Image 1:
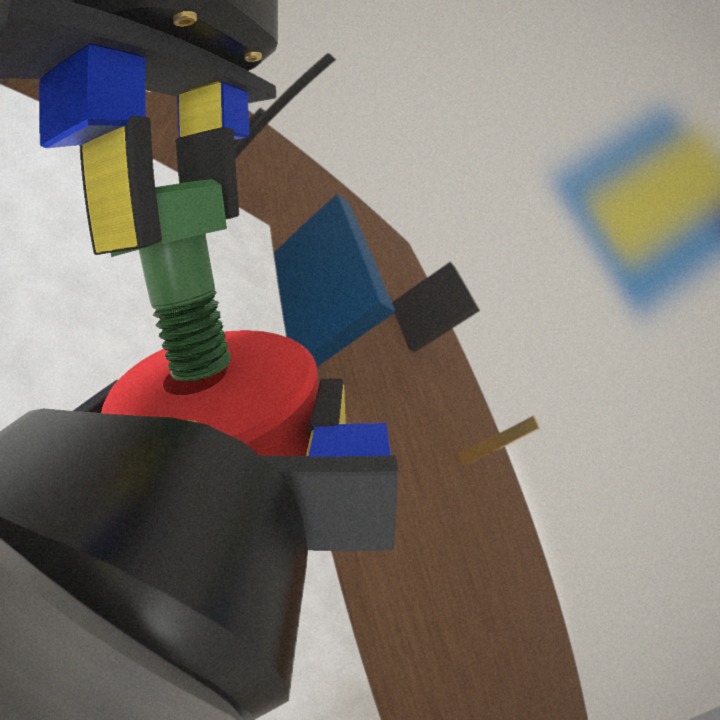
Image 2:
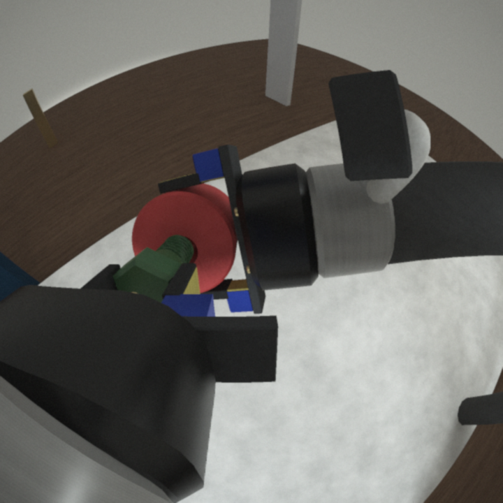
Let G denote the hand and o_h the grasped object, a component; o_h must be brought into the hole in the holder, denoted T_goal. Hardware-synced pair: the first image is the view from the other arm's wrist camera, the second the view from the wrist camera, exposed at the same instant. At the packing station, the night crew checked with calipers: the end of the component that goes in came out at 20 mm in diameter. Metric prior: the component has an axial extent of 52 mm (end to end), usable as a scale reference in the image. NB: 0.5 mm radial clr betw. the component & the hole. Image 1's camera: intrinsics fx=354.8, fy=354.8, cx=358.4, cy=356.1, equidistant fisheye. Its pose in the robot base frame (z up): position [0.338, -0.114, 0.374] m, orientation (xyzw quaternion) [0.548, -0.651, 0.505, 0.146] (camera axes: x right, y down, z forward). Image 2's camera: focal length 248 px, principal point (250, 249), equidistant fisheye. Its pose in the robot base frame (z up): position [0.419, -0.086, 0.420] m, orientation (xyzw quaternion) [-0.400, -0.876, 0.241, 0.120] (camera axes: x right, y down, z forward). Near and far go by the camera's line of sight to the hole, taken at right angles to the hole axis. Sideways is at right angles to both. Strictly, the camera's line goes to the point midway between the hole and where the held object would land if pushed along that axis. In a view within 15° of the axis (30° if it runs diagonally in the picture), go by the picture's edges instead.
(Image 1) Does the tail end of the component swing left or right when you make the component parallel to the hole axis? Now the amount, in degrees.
0 deg
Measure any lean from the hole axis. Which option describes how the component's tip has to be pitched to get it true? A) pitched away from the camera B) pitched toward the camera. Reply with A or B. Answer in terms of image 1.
A
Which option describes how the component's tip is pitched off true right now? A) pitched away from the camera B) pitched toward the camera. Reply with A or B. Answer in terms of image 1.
B
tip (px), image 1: (201, 367)
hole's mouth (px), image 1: (194, 375)
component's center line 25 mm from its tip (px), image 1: (180, 287)
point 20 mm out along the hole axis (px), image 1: (178, 315)
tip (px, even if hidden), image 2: (179, 248)
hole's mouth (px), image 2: (181, 251)
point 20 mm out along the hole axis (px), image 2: (173, 264)
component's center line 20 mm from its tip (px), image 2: (167, 263)
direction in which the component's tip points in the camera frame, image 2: [0.06, -0.41, 0.91]
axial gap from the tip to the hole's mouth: 0.3 cm
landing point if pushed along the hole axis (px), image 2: (180, 247)
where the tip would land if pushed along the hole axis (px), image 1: (203, 375)
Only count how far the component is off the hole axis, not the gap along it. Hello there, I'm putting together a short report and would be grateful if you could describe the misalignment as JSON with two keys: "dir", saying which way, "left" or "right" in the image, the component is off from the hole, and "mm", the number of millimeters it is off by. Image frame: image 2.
{"dir": "left", "mm": 1}
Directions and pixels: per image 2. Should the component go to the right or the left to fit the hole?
It should go to the right.
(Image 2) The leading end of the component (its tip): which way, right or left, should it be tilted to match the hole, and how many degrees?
Left, 3°
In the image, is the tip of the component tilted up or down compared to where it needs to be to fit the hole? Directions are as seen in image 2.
up
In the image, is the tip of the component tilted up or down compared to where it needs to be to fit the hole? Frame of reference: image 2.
up
